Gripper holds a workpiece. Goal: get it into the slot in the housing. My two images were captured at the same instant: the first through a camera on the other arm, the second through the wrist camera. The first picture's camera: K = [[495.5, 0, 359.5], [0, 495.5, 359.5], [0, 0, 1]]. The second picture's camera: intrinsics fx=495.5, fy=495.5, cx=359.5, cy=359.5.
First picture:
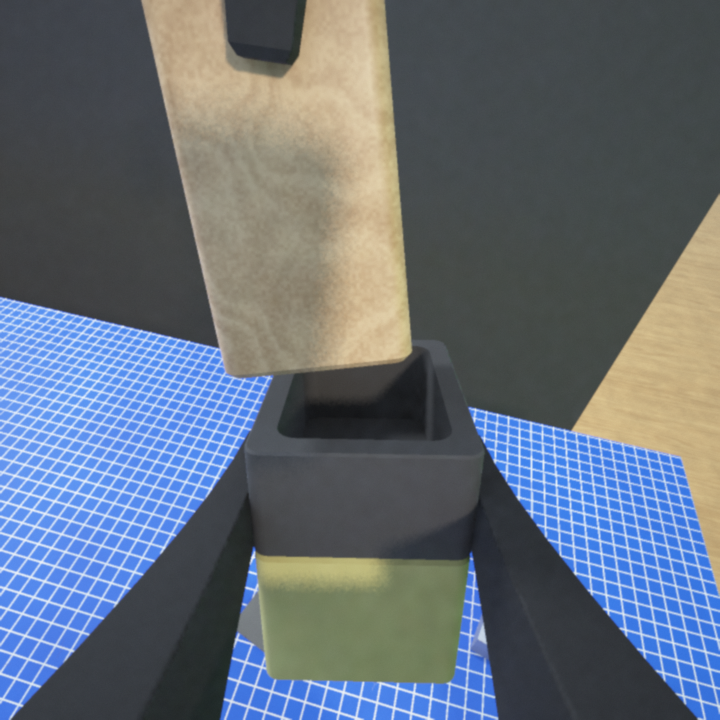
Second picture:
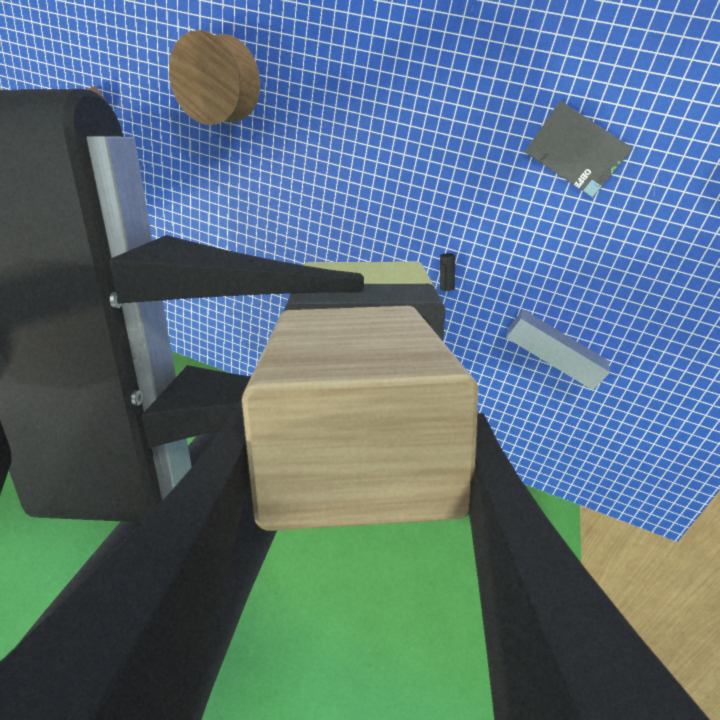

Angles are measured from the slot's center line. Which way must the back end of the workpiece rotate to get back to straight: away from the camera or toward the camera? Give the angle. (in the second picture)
Away from the camera, 7°
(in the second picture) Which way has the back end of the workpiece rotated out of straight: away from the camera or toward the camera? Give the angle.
Toward the camera, 7°
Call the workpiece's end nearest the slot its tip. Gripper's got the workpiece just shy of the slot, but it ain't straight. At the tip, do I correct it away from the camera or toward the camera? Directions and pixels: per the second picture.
Toward
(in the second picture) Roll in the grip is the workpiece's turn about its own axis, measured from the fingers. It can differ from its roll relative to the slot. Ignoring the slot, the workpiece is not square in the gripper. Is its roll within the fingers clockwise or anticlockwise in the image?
Anticlockwise
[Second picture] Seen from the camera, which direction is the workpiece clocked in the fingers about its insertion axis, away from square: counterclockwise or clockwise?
counterclockwise
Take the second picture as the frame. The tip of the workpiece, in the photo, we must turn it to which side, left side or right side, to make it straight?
right
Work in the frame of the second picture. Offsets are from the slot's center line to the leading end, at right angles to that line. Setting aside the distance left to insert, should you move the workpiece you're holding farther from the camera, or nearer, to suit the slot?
Farther
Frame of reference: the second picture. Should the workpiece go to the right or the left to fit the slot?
It should go to the right.
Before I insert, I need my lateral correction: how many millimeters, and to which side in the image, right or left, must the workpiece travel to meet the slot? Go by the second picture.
4.4 mm, right
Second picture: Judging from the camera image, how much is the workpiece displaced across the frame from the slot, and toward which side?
4.4 mm toward the left
